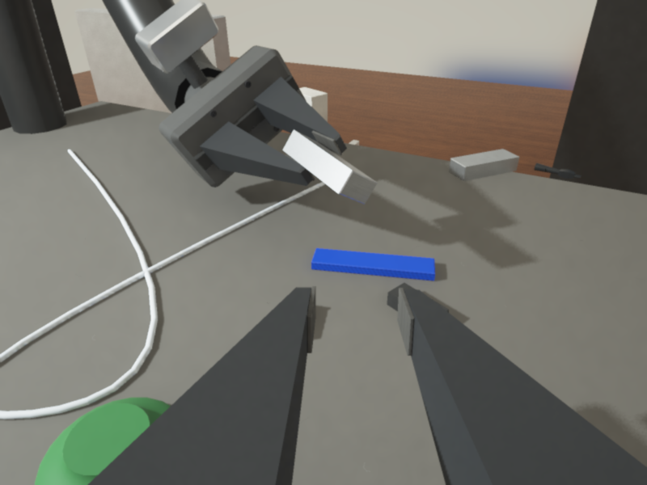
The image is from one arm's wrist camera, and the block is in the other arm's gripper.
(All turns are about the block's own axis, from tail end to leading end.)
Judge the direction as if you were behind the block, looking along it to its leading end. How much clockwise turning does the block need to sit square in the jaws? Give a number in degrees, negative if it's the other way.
-27

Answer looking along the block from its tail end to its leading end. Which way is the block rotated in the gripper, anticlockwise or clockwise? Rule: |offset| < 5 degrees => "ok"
Clockwise
